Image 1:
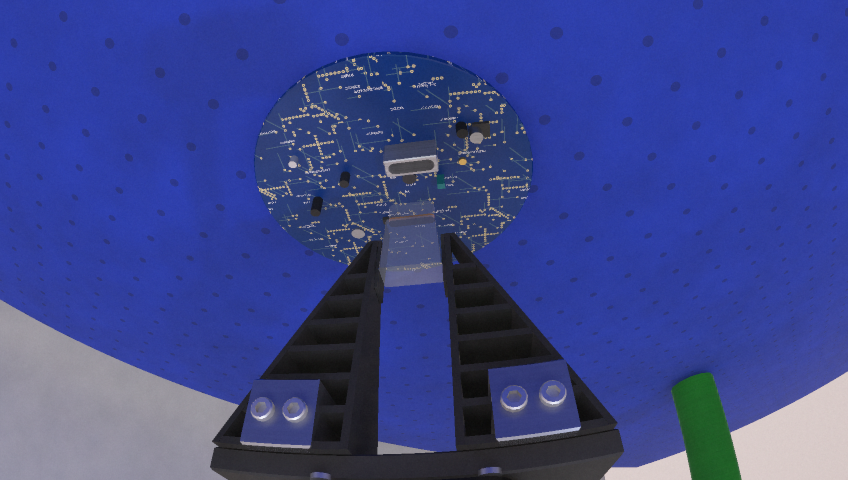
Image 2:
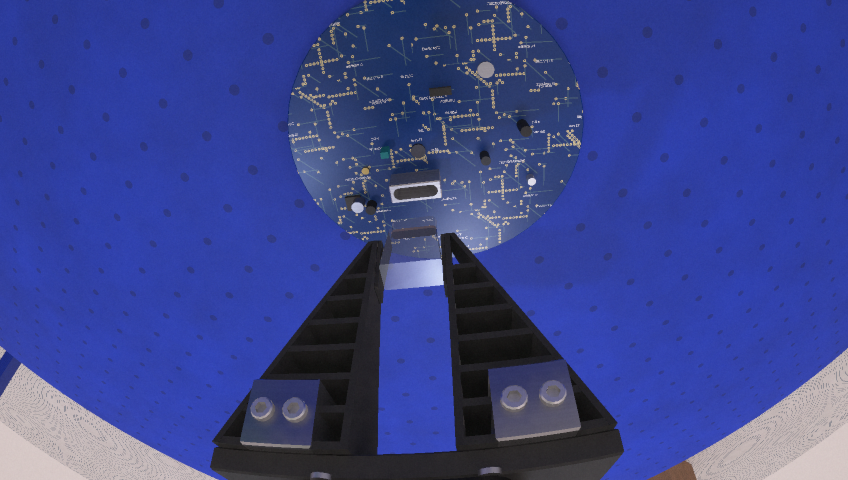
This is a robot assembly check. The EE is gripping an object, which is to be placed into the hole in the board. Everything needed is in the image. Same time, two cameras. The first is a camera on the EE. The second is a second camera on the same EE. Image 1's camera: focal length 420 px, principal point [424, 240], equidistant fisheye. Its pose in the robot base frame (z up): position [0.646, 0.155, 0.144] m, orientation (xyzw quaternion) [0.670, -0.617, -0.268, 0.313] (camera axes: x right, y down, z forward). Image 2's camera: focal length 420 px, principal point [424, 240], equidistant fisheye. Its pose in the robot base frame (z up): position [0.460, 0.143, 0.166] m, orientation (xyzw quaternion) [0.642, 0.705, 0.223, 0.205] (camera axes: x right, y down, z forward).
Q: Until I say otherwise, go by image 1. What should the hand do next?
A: It's lined up and straight, so push it straight in.

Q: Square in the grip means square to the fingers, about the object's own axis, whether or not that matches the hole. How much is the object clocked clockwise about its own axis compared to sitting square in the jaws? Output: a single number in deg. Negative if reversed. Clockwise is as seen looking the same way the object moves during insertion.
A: 0

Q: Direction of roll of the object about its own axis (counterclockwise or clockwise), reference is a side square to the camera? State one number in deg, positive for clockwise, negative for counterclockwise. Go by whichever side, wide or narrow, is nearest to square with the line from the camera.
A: -8
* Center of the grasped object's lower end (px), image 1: [411, 205]
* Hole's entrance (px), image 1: [411, 167]
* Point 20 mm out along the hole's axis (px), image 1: [411, 201]
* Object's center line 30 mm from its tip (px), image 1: [412, 273]
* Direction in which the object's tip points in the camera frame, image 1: [-0.03, -0.75, 0.66]
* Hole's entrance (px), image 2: [415, 192]
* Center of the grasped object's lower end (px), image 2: [414, 221]
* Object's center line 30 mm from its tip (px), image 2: [412, 273]
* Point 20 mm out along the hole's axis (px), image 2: [414, 218]
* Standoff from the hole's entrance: 22.0 mm
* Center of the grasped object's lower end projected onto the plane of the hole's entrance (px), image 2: [415, 192]
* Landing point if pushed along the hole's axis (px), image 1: [411, 167]
